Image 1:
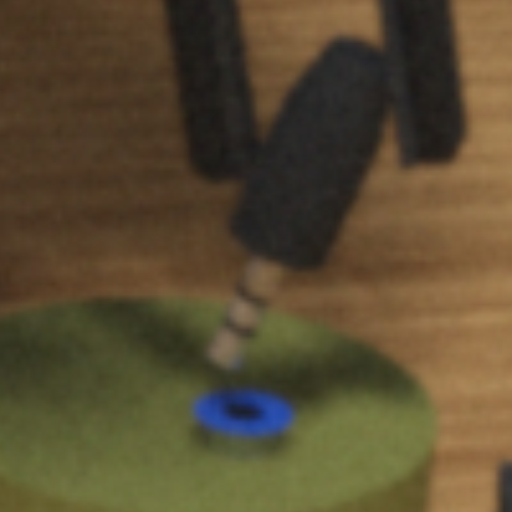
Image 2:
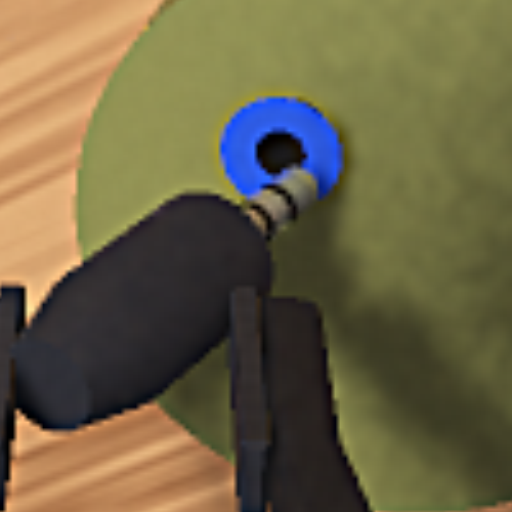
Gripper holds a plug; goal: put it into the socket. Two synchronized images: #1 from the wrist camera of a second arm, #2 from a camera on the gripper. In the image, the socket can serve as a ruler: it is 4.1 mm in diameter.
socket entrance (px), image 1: (243, 412)
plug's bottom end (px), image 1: (222, 362)
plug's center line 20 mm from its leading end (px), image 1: (301, 189)
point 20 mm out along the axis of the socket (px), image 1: (260, 222)
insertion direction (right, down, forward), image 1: [-0.07, 0.92, 0.39]
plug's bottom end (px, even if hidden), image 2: (301, 185)
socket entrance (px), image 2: (280, 154)
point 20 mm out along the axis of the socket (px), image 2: (230, 267)
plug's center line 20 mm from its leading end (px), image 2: (167, 291)
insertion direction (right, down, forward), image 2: [0.24, -0.42, 0.88]
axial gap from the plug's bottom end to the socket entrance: 5 mm
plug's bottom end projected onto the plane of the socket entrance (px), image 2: (312, 160)
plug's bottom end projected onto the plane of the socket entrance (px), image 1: (218, 407)
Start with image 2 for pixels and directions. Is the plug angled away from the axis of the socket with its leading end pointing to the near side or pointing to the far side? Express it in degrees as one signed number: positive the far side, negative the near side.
-6
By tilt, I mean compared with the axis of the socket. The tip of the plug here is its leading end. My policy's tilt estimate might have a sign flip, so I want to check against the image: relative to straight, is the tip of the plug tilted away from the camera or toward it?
The tip is tilted toward the camera.
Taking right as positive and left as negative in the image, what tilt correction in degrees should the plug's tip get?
-17°
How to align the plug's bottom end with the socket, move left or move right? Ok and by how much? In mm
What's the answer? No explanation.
2 mm left
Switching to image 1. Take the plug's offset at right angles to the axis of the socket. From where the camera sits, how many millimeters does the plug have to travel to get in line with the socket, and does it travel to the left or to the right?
2 mm, to the right
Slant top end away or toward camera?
away
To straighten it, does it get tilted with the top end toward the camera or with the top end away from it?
Top away
